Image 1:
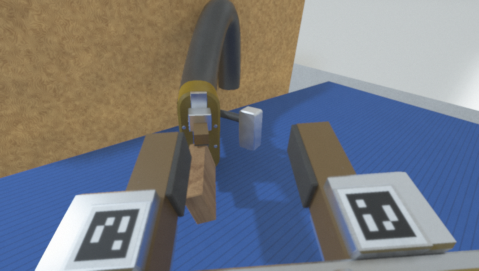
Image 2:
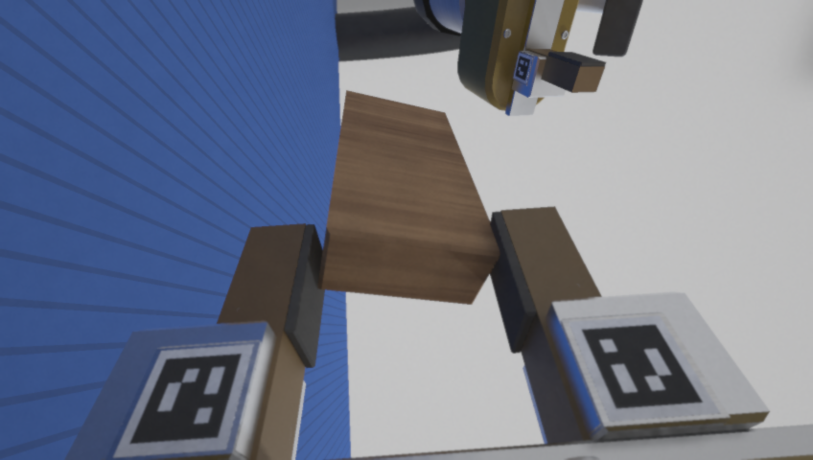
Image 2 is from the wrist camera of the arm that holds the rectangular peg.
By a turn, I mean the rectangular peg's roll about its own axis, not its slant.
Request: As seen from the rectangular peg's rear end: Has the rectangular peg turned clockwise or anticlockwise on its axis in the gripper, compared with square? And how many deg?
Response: 17.2 deg clockwise

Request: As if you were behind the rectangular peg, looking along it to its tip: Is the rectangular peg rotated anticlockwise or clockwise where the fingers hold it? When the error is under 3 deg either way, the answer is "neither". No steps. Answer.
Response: Clockwise

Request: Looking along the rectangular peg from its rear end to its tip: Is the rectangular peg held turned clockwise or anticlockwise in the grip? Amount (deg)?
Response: 17.2 deg clockwise
